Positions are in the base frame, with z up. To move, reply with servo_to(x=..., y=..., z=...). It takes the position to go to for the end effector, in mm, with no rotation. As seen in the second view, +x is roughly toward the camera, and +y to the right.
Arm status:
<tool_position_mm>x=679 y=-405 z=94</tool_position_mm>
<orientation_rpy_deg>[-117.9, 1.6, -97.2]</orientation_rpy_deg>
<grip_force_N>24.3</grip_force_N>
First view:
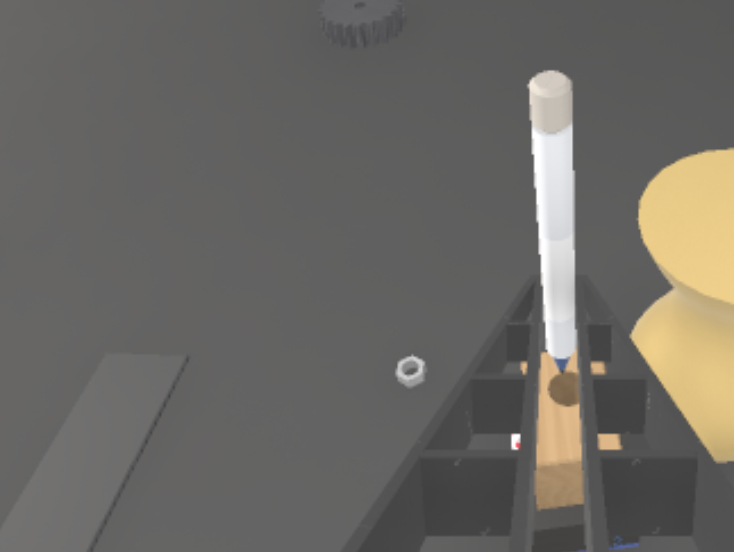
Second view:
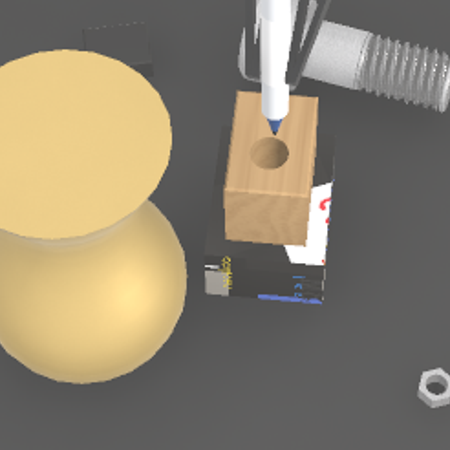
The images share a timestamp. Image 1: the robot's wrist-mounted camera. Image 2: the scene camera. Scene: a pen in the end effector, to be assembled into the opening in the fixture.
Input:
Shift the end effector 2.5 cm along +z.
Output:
servo_to(x=679, y=-405, z=119)
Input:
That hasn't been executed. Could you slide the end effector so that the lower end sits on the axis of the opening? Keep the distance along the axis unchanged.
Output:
servo_to(x=680, y=-406, z=94)
